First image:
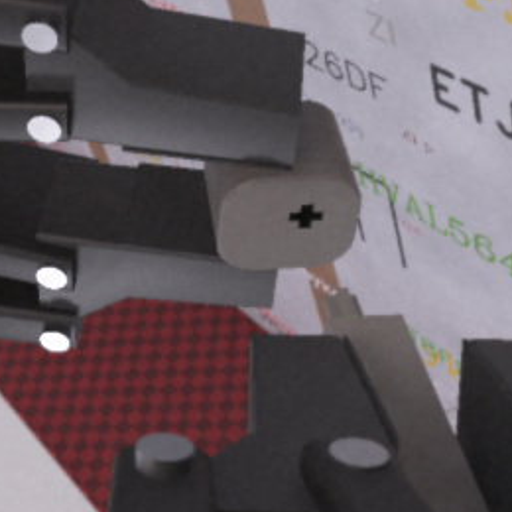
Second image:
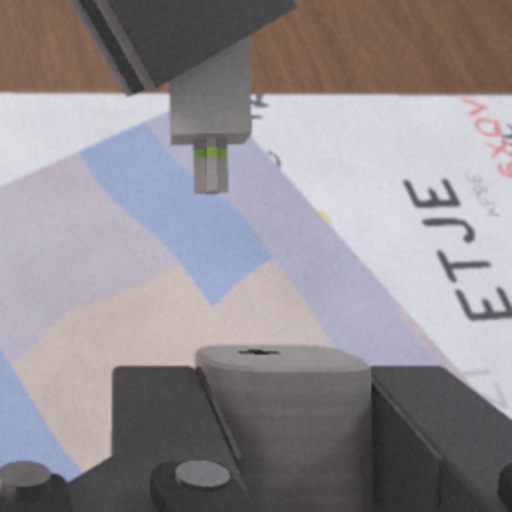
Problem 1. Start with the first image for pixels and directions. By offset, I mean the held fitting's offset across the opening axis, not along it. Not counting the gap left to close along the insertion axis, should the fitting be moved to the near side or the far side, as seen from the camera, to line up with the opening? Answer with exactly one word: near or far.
far
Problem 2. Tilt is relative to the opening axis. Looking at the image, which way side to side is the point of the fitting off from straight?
Left
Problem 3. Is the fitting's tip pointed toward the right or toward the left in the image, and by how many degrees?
Toward the left, 5°
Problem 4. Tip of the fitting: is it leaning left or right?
Left.
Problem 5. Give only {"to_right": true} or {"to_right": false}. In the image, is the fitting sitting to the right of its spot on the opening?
{"to_right": true}
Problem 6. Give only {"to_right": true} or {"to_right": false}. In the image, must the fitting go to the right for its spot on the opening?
{"to_right": false}
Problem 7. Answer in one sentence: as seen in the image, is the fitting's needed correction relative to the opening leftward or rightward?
Its needed correction is leftward.
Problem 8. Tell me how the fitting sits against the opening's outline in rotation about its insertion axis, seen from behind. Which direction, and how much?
Clockwise, 6 degrees
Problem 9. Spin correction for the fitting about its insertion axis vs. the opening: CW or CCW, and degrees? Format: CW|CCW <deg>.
CCW 6
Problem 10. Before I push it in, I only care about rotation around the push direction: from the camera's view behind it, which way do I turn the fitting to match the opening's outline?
Counterclockwise
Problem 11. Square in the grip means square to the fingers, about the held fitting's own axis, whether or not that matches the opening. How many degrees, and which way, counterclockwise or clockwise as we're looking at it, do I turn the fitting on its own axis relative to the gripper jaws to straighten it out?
6 degrees counterclockwise
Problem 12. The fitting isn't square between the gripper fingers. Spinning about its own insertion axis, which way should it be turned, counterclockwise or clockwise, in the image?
counterclockwise
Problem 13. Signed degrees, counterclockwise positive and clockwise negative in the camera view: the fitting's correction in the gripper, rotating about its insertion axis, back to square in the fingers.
6°
